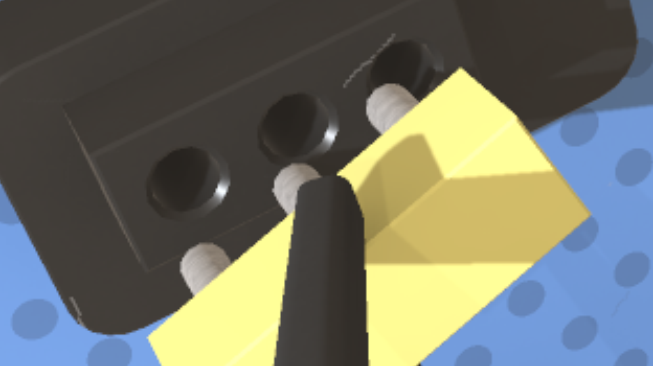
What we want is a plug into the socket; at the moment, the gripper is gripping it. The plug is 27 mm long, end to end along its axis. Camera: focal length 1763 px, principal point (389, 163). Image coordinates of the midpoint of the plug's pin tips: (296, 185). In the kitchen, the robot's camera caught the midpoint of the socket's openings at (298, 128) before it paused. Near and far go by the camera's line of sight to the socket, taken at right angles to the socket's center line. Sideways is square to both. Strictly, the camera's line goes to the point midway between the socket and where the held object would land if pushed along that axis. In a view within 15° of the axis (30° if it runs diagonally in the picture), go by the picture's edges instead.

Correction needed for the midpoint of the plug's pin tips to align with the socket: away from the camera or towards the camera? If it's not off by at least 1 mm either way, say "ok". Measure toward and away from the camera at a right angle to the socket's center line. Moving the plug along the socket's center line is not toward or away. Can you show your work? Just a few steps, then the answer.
Leading end at (296, 185), socket at (298, 128)
Gap along the axis ≈ 1.8 mm
Pushed straight in, it lands at (290, 177)
Its miss has a component of 34.1 px away from the camera
Scale that way ≈ 8.52 px/mm
Offset = 34.1 / 8.52 = 4.0 mm
So: Towards
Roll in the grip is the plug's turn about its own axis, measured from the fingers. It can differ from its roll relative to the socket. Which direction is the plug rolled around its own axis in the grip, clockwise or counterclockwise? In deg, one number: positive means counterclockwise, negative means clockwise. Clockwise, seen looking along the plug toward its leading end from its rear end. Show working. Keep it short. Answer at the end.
Across its leading end, its midline runs from (187, 279) to (405, 91)
Square in the fingers, that would run from (166, 249) to (422, 122)
So it's rolled about 16° counterclockwise
So: 16
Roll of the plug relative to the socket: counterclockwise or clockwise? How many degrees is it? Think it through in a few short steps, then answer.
Across its leading end, its midline runs from (187, 279) to (405, 91)
Matched to the socket, that would run from (166, 249) to (422, 122)
So it's rolled about 16° counterclockwise
So: Counterclockwise, 16°
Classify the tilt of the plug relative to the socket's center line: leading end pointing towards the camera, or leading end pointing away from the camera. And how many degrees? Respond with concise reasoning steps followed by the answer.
Leading end at (296, 185)
20 mm back along its center line: (364, 272)
If it were straight, that would be at (370, 284)
The difference has a component of 12.5 px towards the camera
At about 8.93 px/mm, that's 12.5 / 8.93 = 1.4 mm
Its rear end leans asin(1.4 / 20) = 4° that way, so its leading end points away from the camera
So: Away, 4°
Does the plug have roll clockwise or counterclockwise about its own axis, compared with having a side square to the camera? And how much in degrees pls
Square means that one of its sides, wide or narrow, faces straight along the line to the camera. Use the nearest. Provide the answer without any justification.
Counterclockwise, 3°
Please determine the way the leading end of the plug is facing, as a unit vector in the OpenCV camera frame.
[-0.35, -0.38, 0.86]
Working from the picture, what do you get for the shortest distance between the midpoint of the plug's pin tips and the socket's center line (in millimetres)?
5.3 mm
